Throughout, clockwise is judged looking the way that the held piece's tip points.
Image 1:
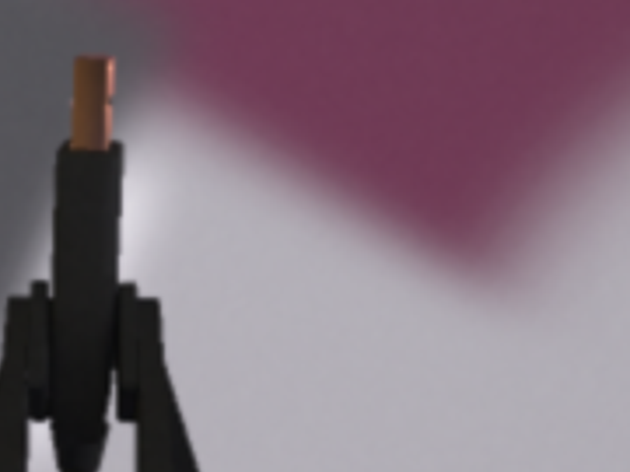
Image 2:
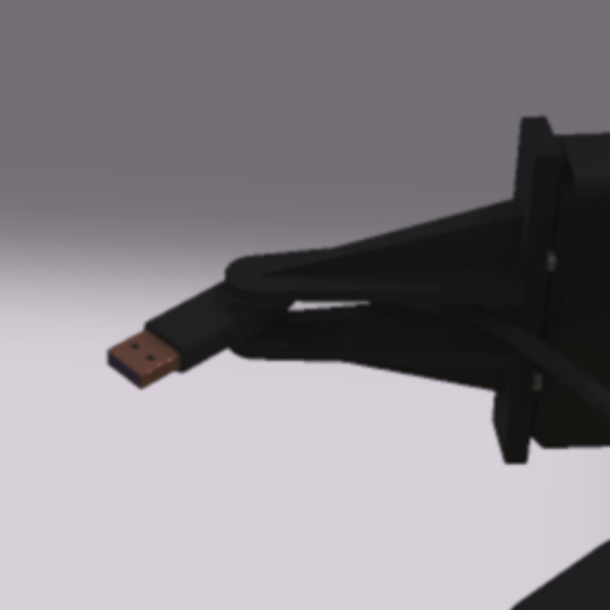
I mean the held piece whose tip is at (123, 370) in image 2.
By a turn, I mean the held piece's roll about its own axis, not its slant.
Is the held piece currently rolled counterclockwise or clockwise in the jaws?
counterclockwise
